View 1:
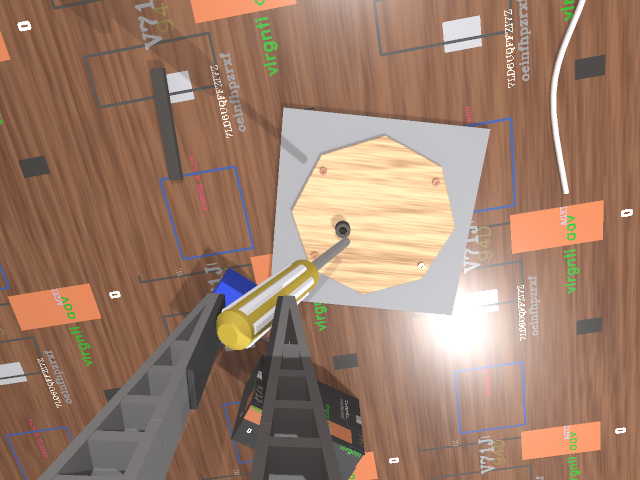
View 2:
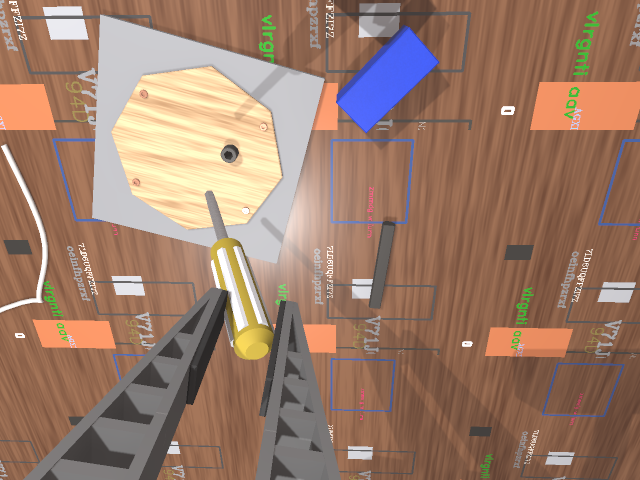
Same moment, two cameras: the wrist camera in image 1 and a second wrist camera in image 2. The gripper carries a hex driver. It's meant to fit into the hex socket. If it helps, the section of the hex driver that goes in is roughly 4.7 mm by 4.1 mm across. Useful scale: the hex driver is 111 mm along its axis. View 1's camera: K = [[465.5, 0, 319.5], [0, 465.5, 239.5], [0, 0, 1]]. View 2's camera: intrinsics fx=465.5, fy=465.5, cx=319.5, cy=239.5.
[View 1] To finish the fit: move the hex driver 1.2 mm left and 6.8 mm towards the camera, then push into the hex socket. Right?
No. That move goes the wrong way. Swing the hex driver's tail end 21.2° right and 5.2° away from the camera, pivoting on its tip. Twist it 4.1° clockwise, as seen from its tail end. Move the hex driver 1.2 mm left and 6.8 mm away from the camera. Then push it straight in.
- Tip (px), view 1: [346, 241]
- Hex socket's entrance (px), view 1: [342, 230]
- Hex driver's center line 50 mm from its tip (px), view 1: [307, 271]
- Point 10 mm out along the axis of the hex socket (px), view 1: [343, 235]
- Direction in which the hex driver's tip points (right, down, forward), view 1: [0.38, -0.26, 0.89]
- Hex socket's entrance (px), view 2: [228, 155]
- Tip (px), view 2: [209, 193]
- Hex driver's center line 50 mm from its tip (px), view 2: [225, 247]
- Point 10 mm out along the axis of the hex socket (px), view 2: [224, 160]
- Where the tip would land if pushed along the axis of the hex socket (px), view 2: [227, 166]
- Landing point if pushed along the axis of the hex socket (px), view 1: [343, 219]
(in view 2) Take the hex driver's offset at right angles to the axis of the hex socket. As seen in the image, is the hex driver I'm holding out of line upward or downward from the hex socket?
downward
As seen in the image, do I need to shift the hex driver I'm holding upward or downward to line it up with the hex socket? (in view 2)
upward
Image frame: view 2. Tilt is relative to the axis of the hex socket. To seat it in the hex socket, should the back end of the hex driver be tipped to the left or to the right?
left
